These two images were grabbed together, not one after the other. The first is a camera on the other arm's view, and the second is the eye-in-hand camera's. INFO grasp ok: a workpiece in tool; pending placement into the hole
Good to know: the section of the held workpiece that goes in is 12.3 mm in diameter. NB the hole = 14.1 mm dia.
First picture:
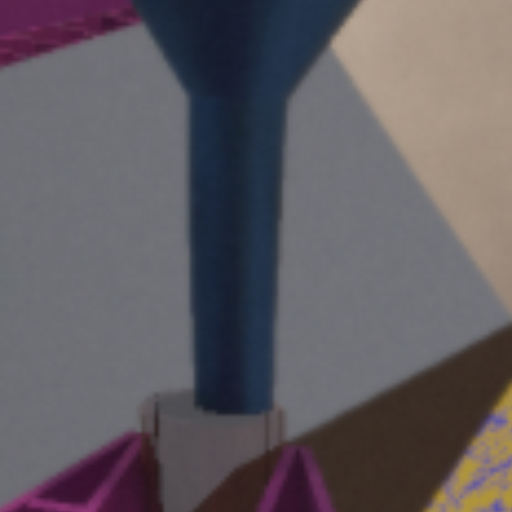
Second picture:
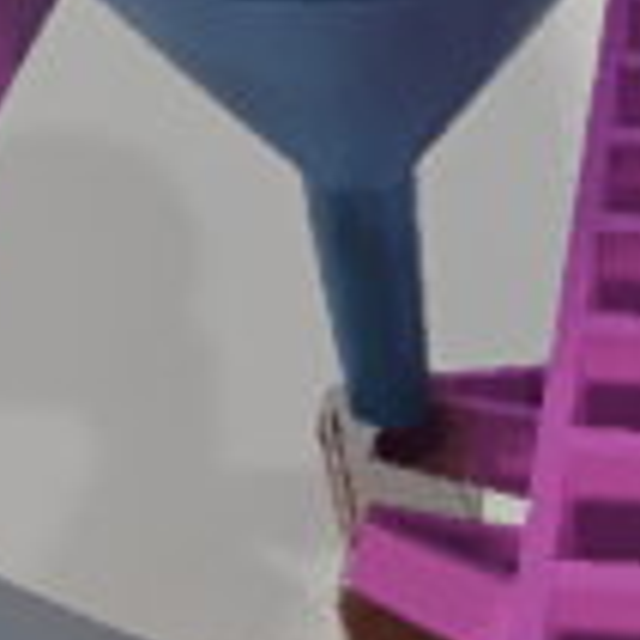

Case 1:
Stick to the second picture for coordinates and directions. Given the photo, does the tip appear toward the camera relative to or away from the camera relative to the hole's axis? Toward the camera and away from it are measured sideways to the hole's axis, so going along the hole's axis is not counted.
away

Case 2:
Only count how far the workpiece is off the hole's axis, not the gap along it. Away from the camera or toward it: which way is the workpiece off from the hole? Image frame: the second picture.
away
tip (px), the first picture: (234, 404)
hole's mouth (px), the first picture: (211, 405)
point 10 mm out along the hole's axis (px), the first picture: (210, 326)
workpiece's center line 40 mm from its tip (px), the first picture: (238, 77)
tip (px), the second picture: (389, 400)
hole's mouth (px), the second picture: (394, 418)
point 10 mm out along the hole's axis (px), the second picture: (385, 360)
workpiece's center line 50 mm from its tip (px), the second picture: (346, 53)
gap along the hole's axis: 0 mm
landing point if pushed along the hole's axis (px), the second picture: (390, 401)
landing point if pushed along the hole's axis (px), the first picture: (234, 405)
